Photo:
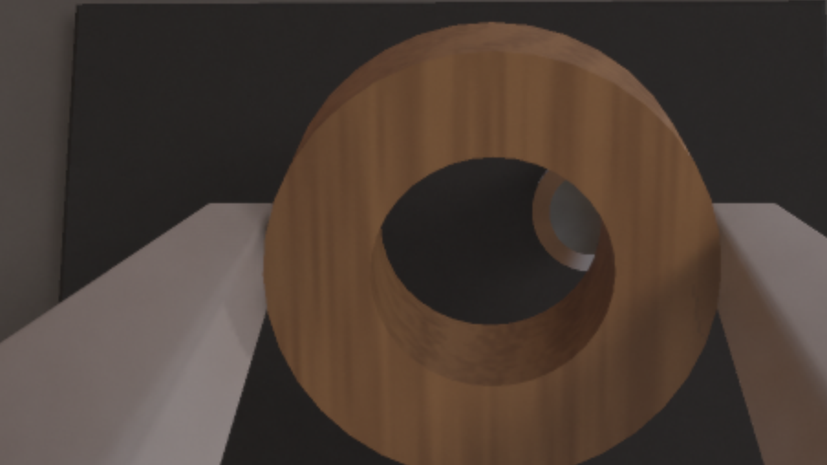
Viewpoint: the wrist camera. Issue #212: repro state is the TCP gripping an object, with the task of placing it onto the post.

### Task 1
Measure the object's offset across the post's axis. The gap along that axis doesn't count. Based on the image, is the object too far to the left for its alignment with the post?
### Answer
Yes
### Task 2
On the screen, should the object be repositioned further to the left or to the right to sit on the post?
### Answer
It should be repositioned further to the right.
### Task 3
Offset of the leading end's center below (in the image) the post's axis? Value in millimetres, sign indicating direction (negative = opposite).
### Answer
+1
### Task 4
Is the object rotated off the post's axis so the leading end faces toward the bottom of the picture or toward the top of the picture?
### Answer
up
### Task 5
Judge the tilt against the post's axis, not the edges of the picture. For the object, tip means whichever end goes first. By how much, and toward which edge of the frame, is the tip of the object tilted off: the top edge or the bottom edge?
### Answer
20° toward the top edge
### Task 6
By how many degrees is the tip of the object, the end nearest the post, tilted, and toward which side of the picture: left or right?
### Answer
4° to the left
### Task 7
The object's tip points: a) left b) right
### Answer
a
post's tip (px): [590, 212]
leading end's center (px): [491, 222]
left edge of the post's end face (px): [549, 212]
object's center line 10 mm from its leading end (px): [493, 273]
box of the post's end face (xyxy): [549, 171, 631, 254]
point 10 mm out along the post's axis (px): [595, 218]
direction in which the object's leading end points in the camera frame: [-0.02, -0.19, 0.98]
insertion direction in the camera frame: [0.05, 0.15, 0.99]
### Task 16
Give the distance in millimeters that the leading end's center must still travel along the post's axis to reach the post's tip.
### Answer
Hard to tell when looking along the axis: probably 0 to 10 mm. A look from the side would help.
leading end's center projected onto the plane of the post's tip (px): [494, 219]
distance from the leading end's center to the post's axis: 9 mm
